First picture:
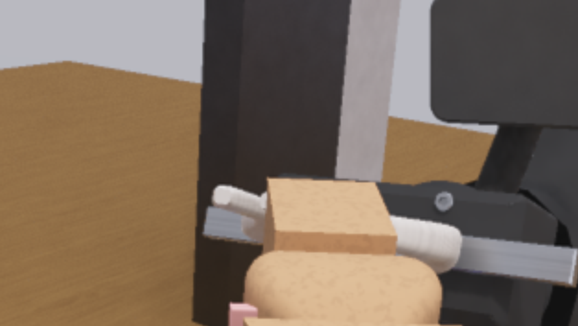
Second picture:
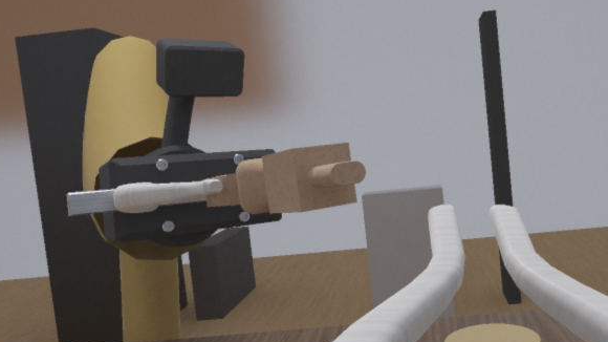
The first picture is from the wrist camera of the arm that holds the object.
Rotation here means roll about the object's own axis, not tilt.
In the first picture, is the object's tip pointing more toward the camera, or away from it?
away

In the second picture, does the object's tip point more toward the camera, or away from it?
toward

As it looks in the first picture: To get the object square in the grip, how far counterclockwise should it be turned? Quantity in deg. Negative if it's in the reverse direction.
2
